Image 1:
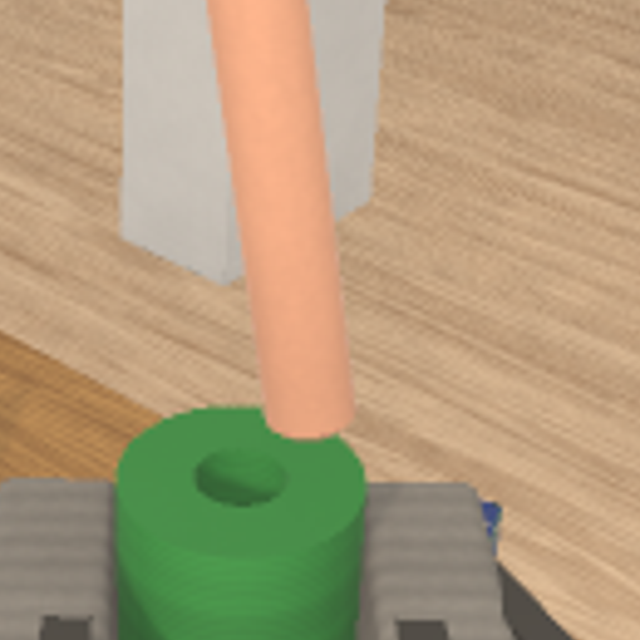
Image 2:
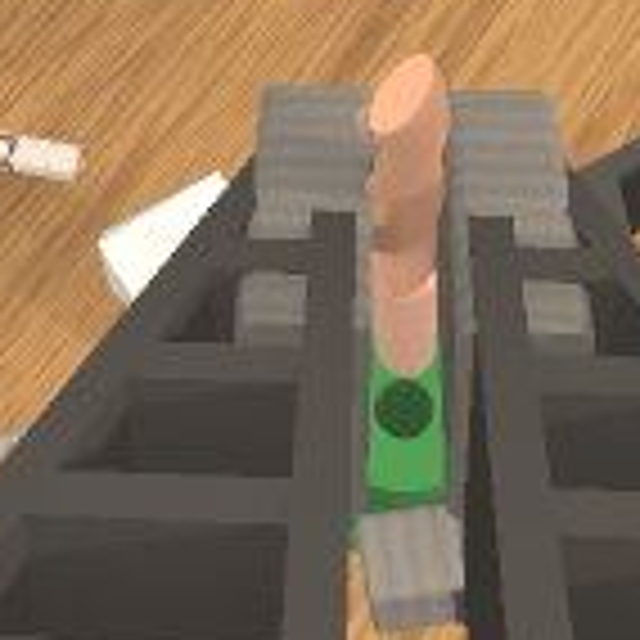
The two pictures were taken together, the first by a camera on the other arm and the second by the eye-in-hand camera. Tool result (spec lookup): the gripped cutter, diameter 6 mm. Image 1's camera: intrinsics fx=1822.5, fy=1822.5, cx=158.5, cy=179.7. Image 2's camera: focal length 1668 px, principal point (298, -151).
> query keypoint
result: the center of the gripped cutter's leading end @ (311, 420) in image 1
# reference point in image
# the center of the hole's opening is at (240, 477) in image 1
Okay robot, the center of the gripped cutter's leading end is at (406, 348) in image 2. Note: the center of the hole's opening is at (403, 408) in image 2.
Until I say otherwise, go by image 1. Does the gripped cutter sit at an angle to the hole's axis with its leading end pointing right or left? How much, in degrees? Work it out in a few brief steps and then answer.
Leading end at (311, 420)
20 mm back along its center line: (275, 140)
If it were straight, that would be at (324, 145)
The difference has a component of 49.4 px left
At about 16.65 px/mm, that's 49.4 / 16.65 = 3.0 mm
Its tail end leans asin(3.0 / 20) = 9° that way, so its leading end points right
Final answer: 9 degrees right
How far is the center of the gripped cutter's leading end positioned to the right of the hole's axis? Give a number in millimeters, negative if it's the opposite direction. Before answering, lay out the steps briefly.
Leading end at (311, 420), hole at (240, 477)
Gap along the axis ≈ 5.2 mm
Pushed straight in, it lands at (308, 485)
Its miss has a component of 68.3 px right
Scale that way ≈ 15.07 px/mm
Offset = 68.3 / 15.07 = 4.5 mm
Final answer: 4.5
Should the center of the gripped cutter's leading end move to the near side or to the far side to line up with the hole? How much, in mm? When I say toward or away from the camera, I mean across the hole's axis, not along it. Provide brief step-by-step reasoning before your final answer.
Image 1: leading end at (311, 420), hole at (240, 477)
Image 2: leading end at (406, 348), hole at (403, 408)
Let g be the gap along the axis, d the offset away from image 1's camera, and s the offset to the right in image 1
s ≈ 4.5 mm
In image 1 it looks 3.8 mm out along the axis: 0.8 g + 0.6 d - 0.01 s = 3.8
In image 2 it looks -0.4 mm across the axis (right is positive): -0.98 d - 0.2 s = -0.4
Solving: g = 5.2 mm, d = -0.5 mm
Final answer: 0.5 mm to the far side
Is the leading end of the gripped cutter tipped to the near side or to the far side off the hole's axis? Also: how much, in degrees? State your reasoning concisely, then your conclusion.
If it were straight, the gripped cutter would be seen about 55° from end-on
It's seen about 58° from end-on
Its tail end leans 58 - 55 = 3° to the far side, so its leading end points to the near side
Final answer: 3 degrees to the near side
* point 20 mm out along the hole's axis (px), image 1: (247, 214)
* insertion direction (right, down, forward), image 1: [0.00, 0.89, 0.47]
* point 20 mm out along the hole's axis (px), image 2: (410, 340)
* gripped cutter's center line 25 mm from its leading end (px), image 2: (405, 292)
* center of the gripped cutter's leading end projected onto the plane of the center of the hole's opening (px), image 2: (404, 365)
